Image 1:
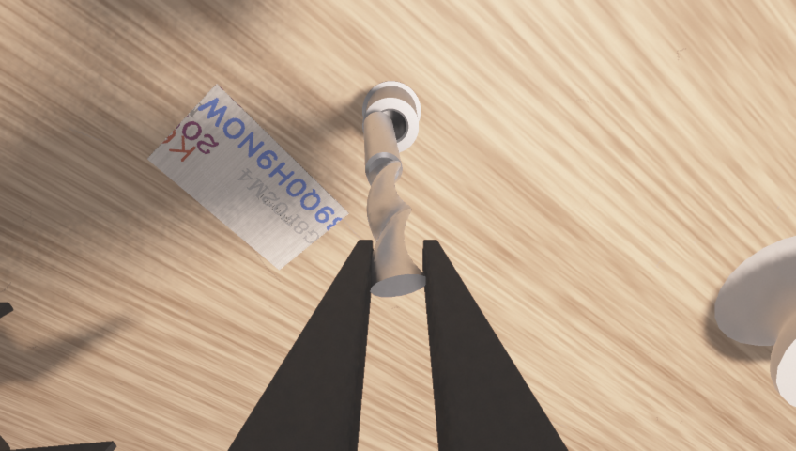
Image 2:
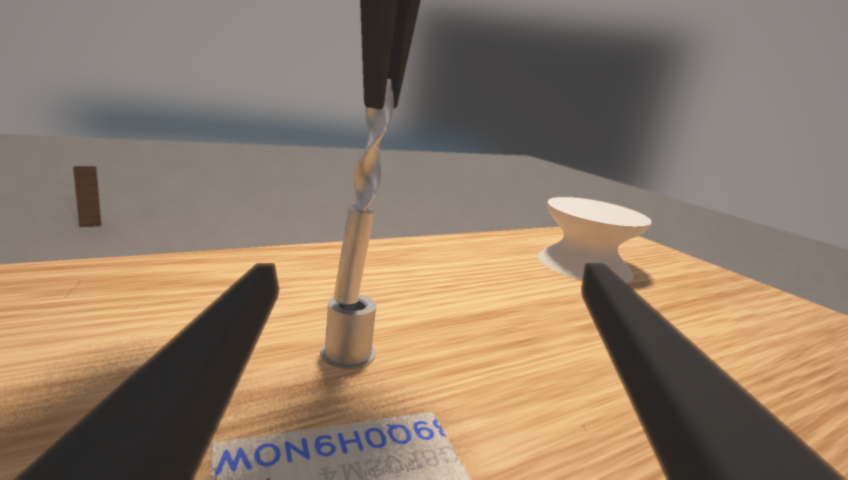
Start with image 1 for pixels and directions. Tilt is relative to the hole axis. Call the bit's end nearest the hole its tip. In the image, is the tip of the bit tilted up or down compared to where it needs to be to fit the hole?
up
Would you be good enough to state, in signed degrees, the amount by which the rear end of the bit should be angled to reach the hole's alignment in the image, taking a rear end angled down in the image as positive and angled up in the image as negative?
-3°
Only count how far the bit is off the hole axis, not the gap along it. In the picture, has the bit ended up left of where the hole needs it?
Yes
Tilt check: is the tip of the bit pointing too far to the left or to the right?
left
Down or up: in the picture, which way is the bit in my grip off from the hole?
up
